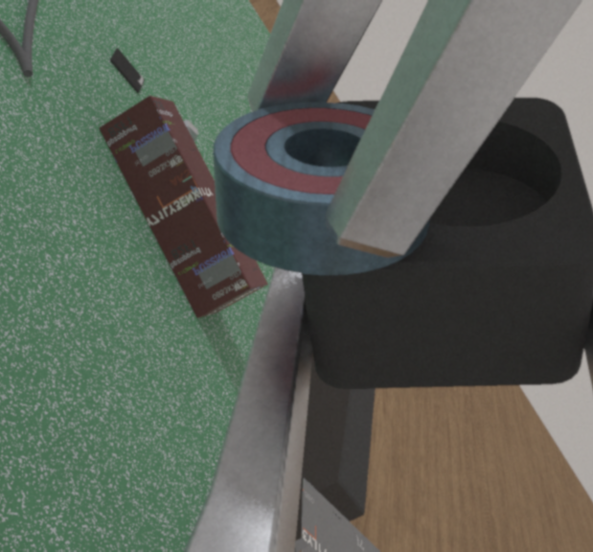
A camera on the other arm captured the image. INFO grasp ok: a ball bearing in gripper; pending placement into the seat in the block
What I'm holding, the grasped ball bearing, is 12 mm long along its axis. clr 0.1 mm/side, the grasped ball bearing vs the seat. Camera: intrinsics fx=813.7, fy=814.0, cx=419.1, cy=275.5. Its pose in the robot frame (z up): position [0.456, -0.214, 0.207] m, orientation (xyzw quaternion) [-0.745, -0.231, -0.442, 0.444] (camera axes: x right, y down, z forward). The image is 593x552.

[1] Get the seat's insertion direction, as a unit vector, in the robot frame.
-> [0.86, 0.20, -0.47]
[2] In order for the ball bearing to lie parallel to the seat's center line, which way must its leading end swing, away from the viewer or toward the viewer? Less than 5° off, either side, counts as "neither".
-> away
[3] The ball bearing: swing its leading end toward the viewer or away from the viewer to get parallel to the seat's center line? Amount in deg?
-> 6.1° away
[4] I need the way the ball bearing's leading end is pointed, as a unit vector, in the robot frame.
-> [0.81, 0.10, -0.57]
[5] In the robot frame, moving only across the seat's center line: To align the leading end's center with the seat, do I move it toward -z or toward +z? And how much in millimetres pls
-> 22.9 mm +z
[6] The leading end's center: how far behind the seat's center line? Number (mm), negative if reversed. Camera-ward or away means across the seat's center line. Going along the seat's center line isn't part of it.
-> -15.9
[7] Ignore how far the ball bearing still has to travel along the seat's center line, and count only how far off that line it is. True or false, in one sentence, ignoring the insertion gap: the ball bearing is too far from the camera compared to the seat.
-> False, it is not too far from the camera.
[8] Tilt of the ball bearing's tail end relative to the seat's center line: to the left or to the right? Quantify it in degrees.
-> 6.2° right
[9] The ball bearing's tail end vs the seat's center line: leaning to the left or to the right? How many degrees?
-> 6.2° right
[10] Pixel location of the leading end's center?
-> (324, 213)
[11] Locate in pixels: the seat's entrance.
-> (465, 167)
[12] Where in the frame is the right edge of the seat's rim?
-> (560, 164)
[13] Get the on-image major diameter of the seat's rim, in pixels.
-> 191
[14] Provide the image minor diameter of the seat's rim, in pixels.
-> 108
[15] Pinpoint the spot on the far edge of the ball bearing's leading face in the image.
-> (328, 164)
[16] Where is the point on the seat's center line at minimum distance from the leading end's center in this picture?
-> (465, 154)
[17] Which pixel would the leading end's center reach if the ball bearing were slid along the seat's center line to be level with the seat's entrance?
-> (326, 226)
